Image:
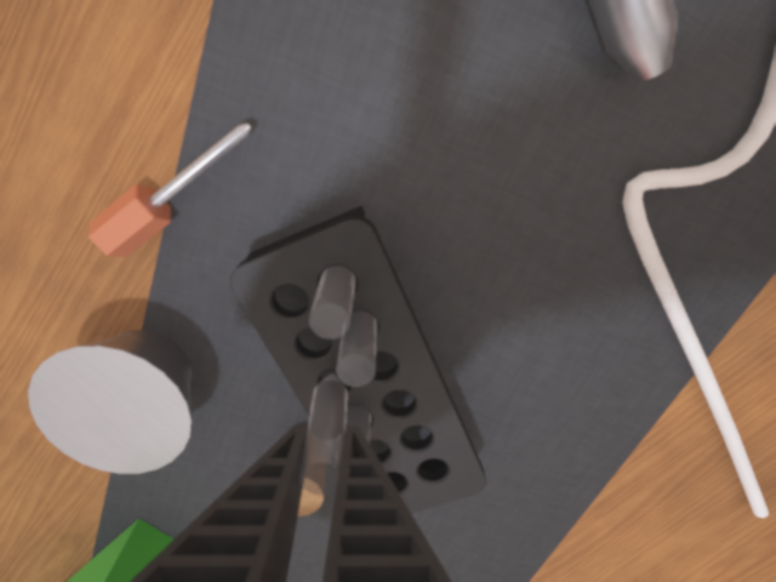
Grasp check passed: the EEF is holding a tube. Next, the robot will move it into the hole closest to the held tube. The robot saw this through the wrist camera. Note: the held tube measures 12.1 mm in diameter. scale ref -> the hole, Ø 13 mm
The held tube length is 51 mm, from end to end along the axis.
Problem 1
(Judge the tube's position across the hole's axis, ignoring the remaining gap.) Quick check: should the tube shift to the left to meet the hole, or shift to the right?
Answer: It should shift to the right.
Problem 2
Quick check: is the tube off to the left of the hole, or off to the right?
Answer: It's off to the left.
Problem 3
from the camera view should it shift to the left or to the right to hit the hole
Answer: to the right
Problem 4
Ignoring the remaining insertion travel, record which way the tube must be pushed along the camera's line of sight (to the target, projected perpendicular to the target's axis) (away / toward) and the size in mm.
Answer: Away, 4.3 mm
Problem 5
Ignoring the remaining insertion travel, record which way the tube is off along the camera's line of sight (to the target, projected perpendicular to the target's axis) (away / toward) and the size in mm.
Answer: Toward, 4.3 mm
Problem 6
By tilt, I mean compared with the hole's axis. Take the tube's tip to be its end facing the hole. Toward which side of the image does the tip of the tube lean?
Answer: Left
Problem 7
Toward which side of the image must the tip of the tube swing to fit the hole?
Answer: Right
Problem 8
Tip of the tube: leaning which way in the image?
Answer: Left
